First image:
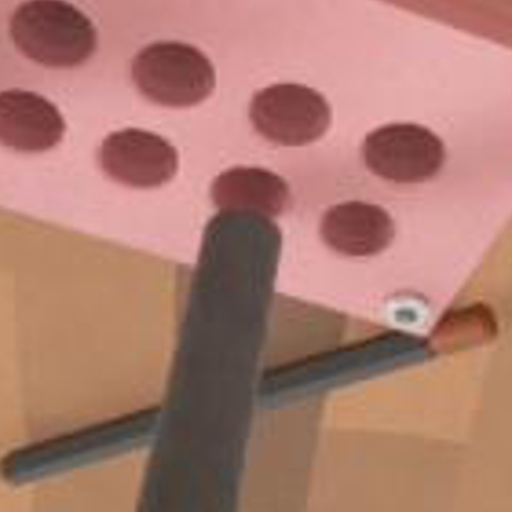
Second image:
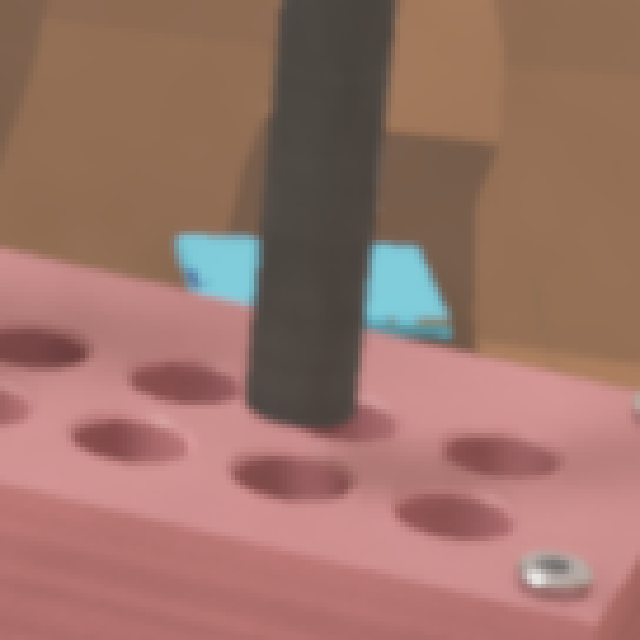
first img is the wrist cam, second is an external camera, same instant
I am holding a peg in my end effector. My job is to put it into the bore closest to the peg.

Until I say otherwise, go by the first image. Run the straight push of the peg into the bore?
Yes. It's lined up and straight, so guide it straight in.
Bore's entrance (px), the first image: (249, 198)
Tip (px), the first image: (243, 236)
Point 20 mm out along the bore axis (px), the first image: (229, 314)
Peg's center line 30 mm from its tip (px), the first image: (201, 437)
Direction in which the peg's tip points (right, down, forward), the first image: [0.07, -0.59, 0.81]
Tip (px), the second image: (300, 405)
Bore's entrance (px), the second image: (291, 474)
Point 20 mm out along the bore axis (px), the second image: (315, 276)
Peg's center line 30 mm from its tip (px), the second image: (329, 103)
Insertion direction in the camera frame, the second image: [-0.10, 0.93, 0.35]
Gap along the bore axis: 7.1 mm
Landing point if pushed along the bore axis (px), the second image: (292, 474)
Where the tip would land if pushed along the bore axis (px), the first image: (250, 198)
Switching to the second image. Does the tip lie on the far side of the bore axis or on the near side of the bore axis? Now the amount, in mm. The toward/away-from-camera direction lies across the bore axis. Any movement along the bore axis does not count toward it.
0.0 mm
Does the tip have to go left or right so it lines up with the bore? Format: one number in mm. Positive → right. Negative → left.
0.0
